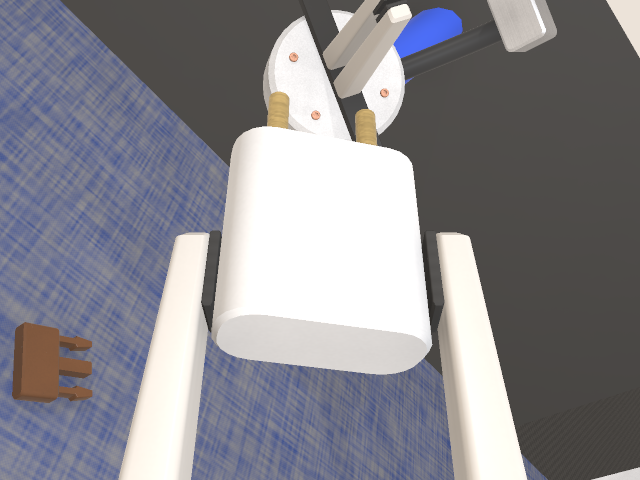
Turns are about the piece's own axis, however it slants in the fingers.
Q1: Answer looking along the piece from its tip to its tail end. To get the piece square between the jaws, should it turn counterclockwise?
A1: No
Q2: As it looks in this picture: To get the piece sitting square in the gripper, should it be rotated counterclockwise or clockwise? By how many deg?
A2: 14.6° counterclockwise
